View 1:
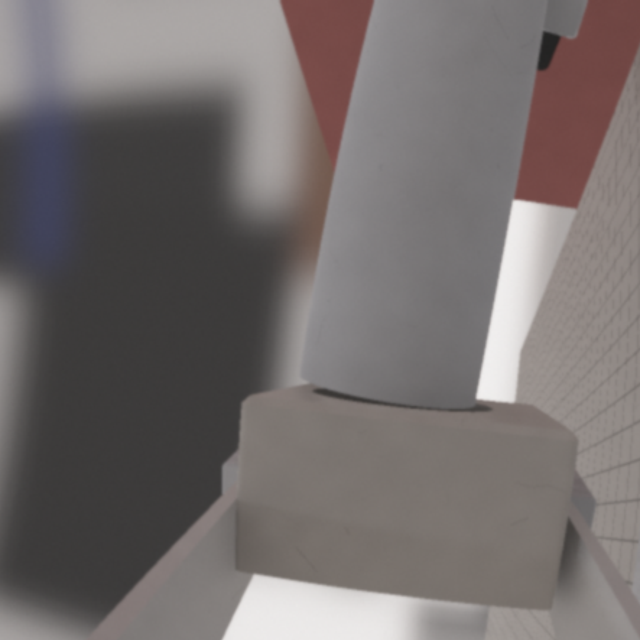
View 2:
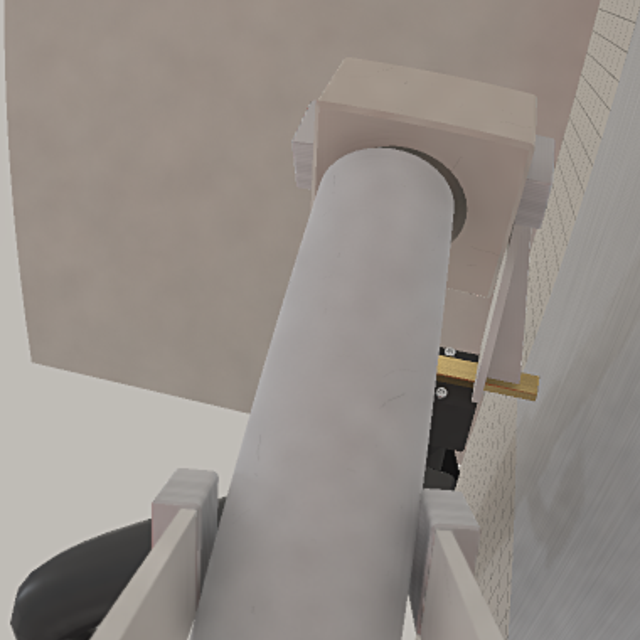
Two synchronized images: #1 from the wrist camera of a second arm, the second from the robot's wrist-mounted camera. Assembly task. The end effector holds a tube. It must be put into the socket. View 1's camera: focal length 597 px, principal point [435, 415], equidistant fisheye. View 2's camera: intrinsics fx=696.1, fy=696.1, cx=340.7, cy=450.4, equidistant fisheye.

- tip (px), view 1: [387, 387]
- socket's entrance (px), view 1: [402, 398]
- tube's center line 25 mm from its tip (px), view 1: [408, 269]
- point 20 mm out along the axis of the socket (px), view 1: [413, 303]
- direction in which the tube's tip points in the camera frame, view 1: [-0.18, 0.97, 0.17]
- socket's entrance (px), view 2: [399, 204]
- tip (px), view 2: [385, 203]
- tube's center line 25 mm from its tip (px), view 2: [373, 265]
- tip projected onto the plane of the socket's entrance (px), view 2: [387, 199]
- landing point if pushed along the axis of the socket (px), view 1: [386, 396]
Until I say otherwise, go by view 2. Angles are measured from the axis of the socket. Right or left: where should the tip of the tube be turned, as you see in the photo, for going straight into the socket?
right
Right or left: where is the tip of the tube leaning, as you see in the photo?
left
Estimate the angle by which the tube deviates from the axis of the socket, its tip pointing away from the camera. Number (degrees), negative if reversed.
-3
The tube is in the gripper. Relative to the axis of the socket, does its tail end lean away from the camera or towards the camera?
away
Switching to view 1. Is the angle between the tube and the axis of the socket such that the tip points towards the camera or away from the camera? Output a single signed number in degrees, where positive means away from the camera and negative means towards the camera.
4
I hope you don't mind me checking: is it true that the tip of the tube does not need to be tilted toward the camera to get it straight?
No
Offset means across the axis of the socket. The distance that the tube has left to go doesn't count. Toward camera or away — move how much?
1.1 mm toward the camera.
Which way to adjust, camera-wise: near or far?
Near.
